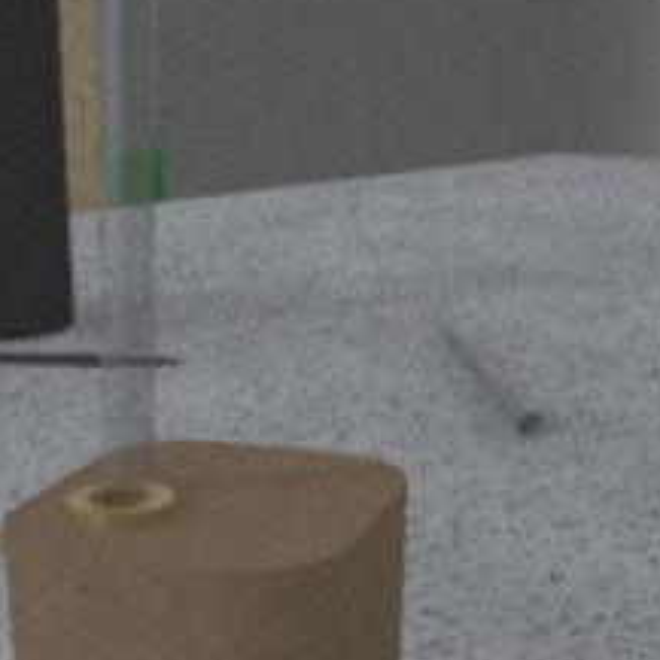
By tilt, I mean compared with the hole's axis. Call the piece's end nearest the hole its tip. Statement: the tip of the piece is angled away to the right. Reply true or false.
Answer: false
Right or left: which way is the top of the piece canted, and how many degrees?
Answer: Right, 1.9 degrees
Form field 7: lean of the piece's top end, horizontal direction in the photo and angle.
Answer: Right, 1.9°
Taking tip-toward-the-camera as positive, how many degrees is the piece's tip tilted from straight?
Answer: -2.6 degrees
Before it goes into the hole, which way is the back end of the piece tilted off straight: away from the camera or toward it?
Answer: The back end is tilted 2.6° toward the camera.
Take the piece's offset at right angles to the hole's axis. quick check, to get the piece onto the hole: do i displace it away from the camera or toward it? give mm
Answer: toward the camera, 9.5 mm
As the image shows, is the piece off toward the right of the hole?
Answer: Yes
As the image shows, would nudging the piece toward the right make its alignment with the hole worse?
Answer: Yes
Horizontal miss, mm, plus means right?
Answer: 1.5 mm
